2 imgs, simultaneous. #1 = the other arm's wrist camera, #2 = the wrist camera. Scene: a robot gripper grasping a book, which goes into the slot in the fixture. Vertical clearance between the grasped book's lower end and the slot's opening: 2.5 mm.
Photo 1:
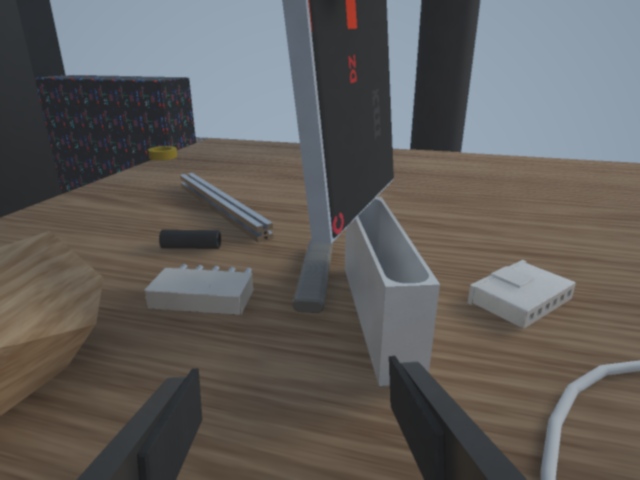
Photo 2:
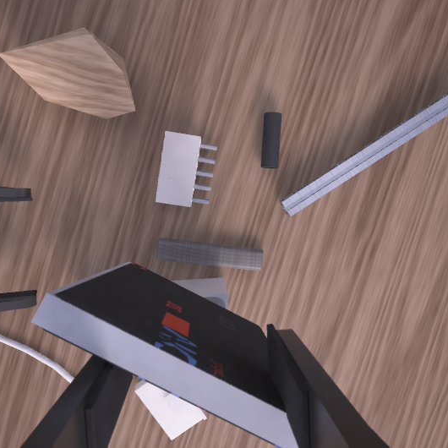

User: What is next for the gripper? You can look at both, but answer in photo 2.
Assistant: Tilt the book's tail end 6° away from the camera, pivoting on its leading end. Turn it 30° counterclockwise, as seen from its tail end. Shift the book 20.9 mm left and 12.4 mm away from the camera. Then slide it straight in.
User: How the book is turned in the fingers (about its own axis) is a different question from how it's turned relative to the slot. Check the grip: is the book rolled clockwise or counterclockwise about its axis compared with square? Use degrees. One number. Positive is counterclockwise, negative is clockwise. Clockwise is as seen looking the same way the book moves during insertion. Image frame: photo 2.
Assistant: -30
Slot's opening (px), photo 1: (383, 231)
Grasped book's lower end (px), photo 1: (359, 205)
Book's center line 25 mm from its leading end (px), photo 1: (355, 147)
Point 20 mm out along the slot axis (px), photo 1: (386, 181)
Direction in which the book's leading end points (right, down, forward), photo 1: [0.11, 0.91, 0.40]
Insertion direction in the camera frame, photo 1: [0.00, 0.92, 0.40]
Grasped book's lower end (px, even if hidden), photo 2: (192, 302)
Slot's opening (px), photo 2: (147, 314)
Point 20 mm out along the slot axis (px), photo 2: (141, 327)
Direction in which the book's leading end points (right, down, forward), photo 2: [-0.05, 0.04, 1.00]
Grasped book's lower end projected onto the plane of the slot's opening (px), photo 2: (192, 301)
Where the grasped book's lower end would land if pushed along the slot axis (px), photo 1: (359, 210)
